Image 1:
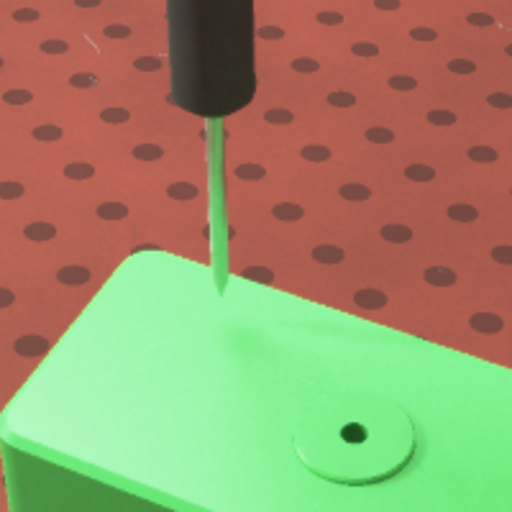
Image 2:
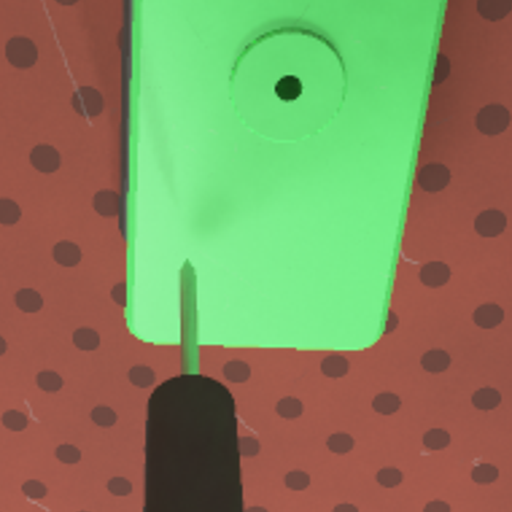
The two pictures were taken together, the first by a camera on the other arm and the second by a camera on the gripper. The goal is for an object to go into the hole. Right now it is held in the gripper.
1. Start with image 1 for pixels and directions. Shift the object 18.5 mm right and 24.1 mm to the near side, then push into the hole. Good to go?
Yes. It's already straight, so go ahead.
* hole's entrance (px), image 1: (354, 433)
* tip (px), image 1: (221, 296)
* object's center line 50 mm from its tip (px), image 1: (210, 17)
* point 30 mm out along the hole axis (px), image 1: (357, 273)
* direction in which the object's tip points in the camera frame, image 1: [0.02, 0.77, 0.64]
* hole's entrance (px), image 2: (288, 88)
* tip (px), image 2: (187, 260)
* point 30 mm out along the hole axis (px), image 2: (311, 179)
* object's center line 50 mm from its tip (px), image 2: (192, 472)
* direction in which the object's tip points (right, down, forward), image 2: [-0.01, -0.57, 0.82]
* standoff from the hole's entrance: 2.9 mm
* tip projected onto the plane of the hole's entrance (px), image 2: (187, 251)
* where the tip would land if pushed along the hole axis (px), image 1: (221, 310)

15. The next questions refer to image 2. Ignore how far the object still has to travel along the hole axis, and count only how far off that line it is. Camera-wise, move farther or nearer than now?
Nearer

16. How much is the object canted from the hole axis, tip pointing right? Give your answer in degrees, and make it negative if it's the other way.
0
